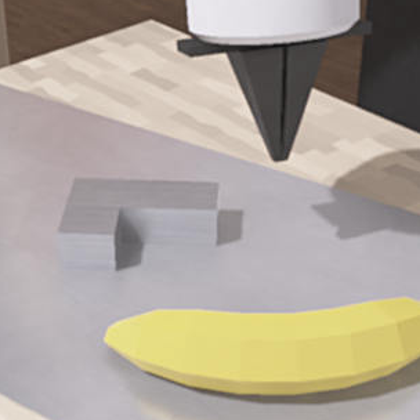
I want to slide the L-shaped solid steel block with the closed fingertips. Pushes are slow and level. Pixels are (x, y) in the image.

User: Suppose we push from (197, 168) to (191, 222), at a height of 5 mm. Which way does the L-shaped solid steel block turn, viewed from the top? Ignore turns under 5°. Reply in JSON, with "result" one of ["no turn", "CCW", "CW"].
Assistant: {"result": "CW"}
